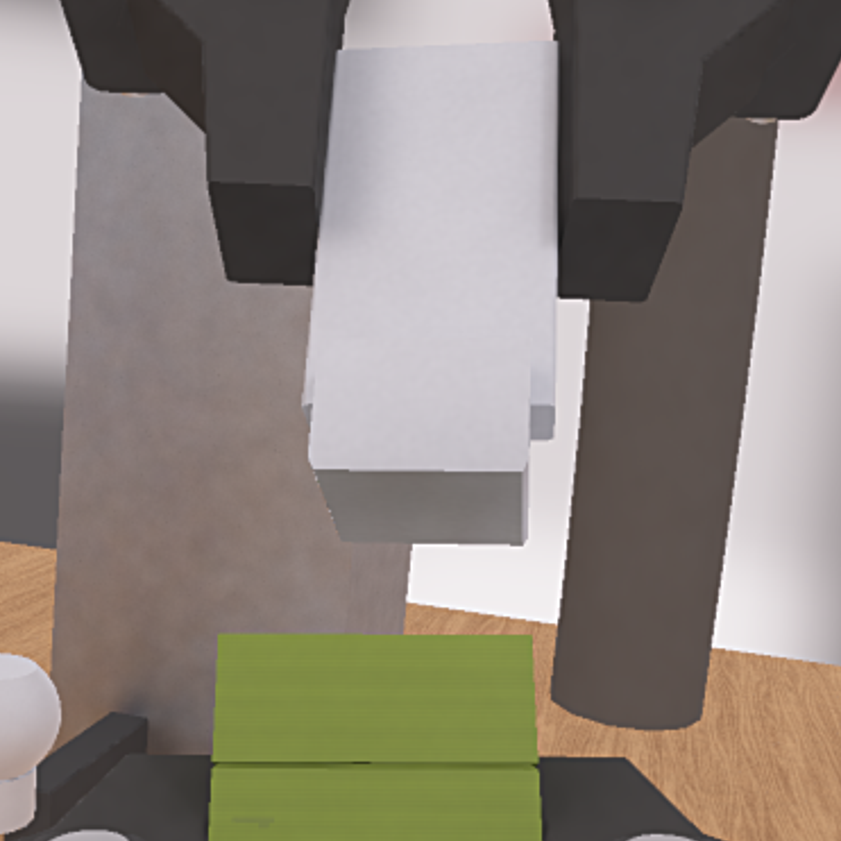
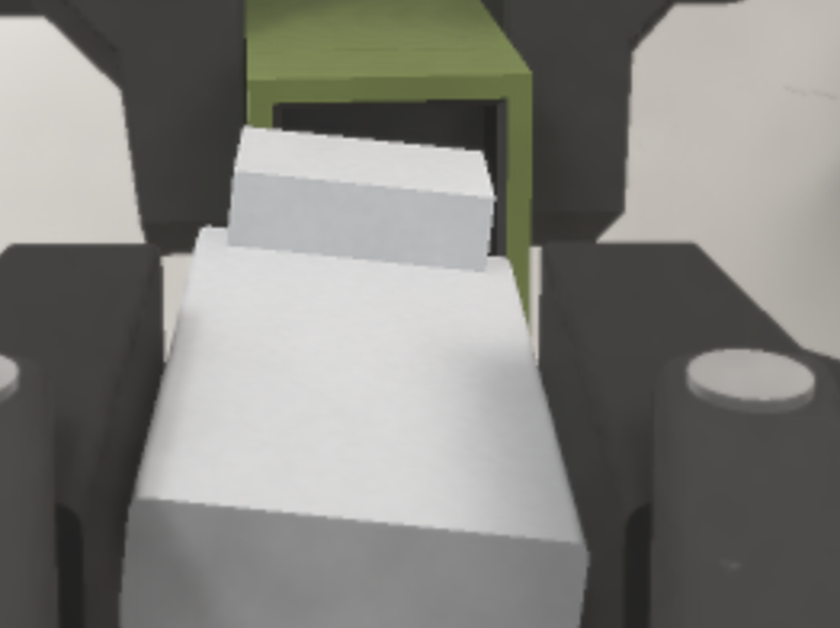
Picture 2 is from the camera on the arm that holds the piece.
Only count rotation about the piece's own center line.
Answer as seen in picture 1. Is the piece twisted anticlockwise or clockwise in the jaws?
anticlockwise
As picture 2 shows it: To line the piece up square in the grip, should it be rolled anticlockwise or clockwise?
anticlockwise
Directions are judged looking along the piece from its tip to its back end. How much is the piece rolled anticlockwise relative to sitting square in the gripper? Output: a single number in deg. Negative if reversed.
6
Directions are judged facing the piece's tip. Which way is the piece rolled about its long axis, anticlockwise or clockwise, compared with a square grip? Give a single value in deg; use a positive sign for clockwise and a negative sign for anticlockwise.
-6
